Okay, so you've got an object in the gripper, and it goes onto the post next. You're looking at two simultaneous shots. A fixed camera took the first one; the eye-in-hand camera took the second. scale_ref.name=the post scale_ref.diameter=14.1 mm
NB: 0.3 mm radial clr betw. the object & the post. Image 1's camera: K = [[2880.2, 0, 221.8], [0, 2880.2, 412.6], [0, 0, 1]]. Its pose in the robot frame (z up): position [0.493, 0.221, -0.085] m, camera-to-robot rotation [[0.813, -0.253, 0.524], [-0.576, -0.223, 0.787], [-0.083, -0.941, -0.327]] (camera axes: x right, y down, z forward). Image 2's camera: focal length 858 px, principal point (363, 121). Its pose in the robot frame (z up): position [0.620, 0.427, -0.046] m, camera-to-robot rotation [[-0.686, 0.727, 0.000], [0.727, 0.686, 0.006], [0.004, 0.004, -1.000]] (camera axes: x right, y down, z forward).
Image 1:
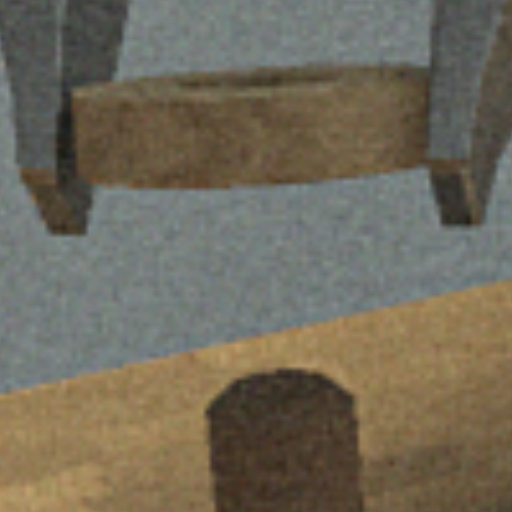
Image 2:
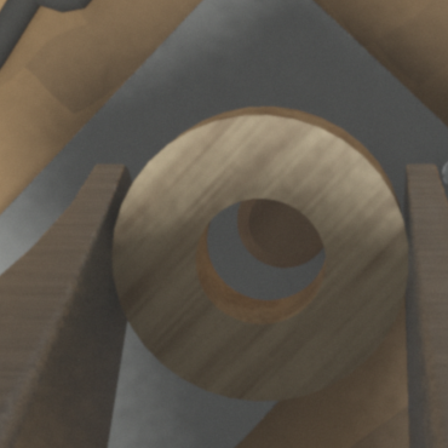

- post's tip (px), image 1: (279, 386)
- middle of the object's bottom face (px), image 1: (260, 166)
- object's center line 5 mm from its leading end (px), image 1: (257, 111)
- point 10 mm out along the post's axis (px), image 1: (270, 284)
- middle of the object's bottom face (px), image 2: (267, 242)
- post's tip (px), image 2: (283, 222)
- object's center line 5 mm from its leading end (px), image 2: (263, 254)
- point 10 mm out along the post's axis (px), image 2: (276, 231)
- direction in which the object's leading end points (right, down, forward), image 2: [-0.01, -0.15, 0.99]
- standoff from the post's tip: 21 mm
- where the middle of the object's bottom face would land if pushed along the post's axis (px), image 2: (283, 221)
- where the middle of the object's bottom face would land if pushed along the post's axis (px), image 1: (278, 387)

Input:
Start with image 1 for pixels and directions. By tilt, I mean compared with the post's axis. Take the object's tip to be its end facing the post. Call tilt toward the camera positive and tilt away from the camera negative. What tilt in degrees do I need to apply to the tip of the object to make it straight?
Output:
-8°

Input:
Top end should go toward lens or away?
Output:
toward

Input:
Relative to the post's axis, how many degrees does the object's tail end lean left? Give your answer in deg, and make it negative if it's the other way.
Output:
-1
